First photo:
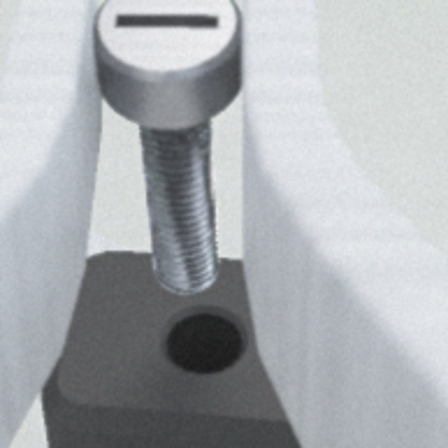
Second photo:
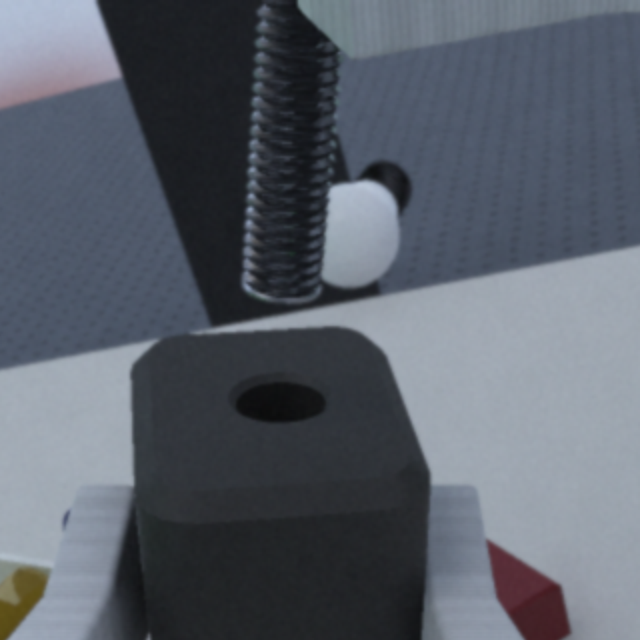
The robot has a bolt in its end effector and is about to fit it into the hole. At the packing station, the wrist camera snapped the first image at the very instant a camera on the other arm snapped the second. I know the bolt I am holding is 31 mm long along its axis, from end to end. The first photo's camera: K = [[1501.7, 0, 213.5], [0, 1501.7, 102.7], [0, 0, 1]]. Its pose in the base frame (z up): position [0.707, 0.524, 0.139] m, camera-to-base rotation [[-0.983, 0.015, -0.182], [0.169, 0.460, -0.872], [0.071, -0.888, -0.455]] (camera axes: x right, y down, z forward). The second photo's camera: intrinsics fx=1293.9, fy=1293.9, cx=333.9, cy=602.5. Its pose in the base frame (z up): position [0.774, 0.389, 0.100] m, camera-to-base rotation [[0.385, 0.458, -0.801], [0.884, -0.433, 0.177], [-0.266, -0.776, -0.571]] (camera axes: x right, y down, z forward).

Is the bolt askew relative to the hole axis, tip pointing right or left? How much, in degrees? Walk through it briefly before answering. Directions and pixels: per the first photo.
Tip at (186, 270)
30 mm back along its center line: (167, 31)
If it were straight, that would be at (175, 7)
The difference has a component of 8.6 px left
At about 13.22 px/mm, that's 8.6 / 13.22 = 0.7 mm
Its rear end leans asin(0.7 / 30) = 1° that way, so its tip points right
=> 1° right
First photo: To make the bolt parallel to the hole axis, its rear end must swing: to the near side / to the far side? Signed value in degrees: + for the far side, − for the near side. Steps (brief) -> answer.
Tip at (186, 270)
30 mm back along its center line: (167, 31)
If it were straight, that would be at (175, 7)
The difference has a component of 22.7 px to the near side
At about 8.29 px/mm, that's 22.7 / 8.29 = 2.7 mm
Its rear end leans asin(2.7 / 30) = 5° that way, so its tip points to the far side
=> 5
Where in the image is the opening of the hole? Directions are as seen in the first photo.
(204, 339)
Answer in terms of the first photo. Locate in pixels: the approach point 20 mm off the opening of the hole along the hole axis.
(199, 189)
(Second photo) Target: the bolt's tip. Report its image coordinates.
(281, 288)
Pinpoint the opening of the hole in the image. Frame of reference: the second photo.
(280, 396)
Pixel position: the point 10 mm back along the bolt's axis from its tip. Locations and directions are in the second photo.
(292, 153)
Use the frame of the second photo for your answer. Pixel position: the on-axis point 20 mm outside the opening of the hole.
(274, 142)
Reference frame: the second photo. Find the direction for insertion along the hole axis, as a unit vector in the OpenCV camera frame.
[0.00, 0.79, 0.61]
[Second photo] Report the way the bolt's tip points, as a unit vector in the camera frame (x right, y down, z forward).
[-0.10, 0.79, 0.60]
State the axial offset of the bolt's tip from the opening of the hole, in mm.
9.7
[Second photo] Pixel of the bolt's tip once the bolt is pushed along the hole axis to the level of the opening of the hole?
(284, 405)
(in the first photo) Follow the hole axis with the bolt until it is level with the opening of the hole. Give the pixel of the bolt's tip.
(189, 339)
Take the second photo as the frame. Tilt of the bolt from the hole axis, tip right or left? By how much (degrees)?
5° left
